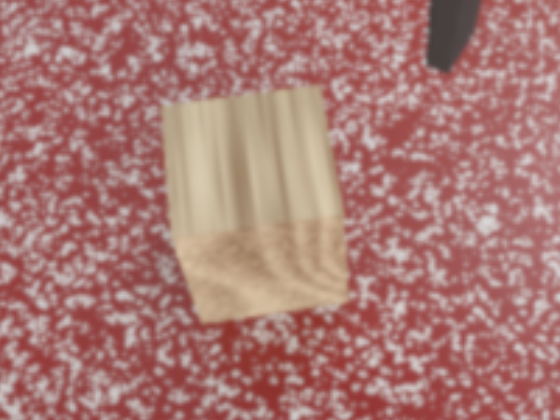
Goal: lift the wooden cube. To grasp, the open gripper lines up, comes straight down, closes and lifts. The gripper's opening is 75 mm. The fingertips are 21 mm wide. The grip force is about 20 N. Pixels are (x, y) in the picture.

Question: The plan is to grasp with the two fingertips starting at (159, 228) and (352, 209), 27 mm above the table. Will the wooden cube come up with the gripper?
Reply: Yes
